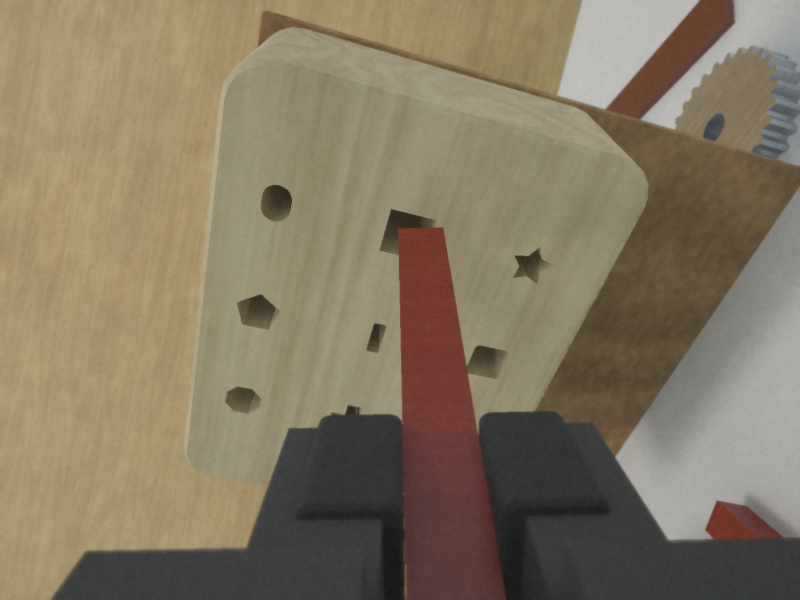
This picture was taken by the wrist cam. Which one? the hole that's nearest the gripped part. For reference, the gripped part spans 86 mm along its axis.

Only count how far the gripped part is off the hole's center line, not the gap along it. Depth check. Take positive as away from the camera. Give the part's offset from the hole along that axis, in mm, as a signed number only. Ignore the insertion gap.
-1.0
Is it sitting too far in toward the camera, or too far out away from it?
Too far in toward the camera
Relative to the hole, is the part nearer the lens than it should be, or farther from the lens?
Nearer
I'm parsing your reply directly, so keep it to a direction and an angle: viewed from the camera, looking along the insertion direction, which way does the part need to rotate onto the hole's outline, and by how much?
clockwise 16°
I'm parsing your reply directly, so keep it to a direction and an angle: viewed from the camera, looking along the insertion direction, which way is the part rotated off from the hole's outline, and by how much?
counterclockwise 16°
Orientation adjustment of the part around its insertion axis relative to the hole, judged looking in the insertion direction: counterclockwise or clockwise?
clockwise
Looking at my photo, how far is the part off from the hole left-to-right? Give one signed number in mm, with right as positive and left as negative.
+2.7 mm
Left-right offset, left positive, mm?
-2.7 mm
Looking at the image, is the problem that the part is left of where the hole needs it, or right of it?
It's right of it.
